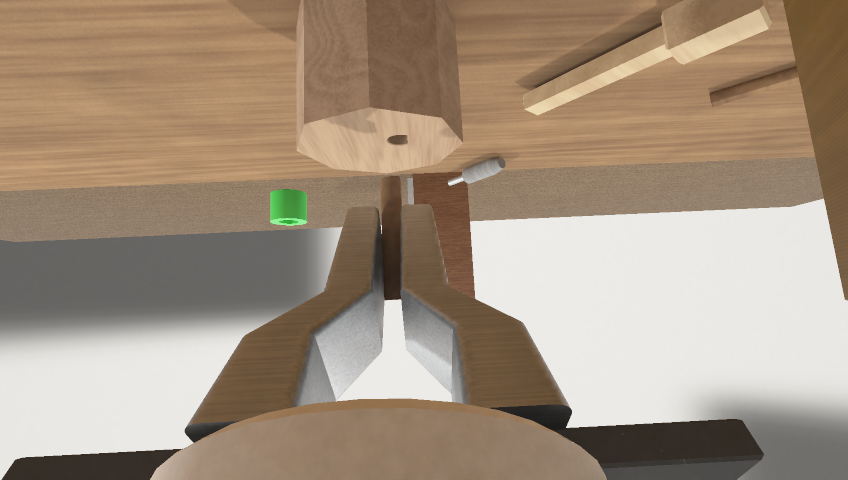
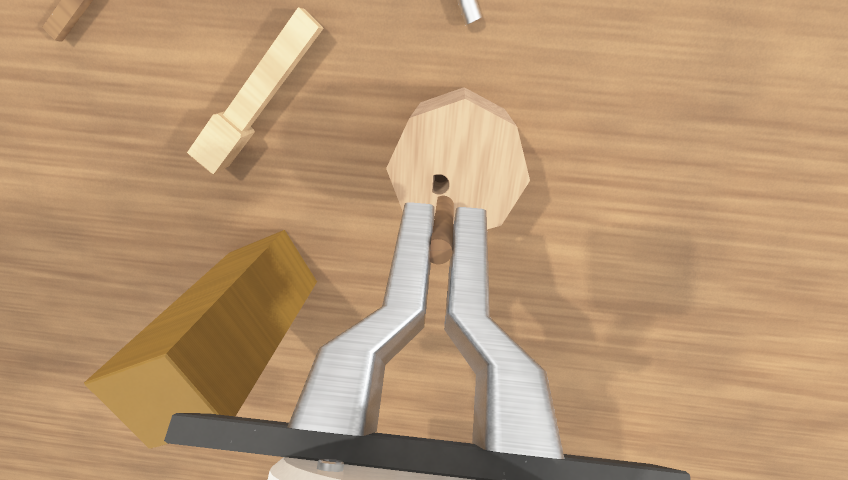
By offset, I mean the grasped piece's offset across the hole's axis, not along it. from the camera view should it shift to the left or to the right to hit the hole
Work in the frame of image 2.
to the left
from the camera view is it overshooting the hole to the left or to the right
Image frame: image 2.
to the right
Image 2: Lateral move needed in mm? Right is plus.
-2 mm
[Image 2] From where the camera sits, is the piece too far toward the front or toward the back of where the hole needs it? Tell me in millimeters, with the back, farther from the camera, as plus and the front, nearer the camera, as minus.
+3 mm
